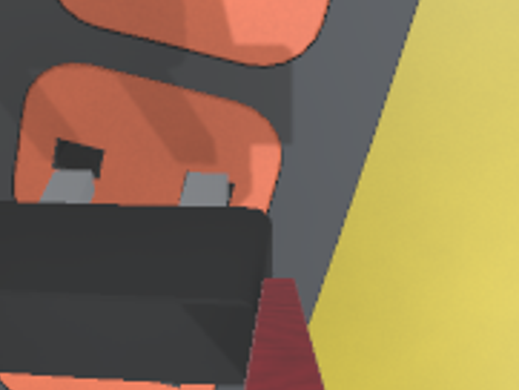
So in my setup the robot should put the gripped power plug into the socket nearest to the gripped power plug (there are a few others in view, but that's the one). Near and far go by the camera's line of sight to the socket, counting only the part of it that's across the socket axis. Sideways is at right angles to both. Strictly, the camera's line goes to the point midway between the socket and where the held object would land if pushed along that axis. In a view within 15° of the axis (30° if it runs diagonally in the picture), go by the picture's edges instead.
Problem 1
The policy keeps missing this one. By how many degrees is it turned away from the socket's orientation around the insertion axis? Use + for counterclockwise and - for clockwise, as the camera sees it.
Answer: 15.2°
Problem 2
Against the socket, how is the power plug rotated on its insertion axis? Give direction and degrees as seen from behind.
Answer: Anticlockwise 15.2°
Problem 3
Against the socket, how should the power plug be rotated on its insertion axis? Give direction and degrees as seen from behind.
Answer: Clockwise 15.2°
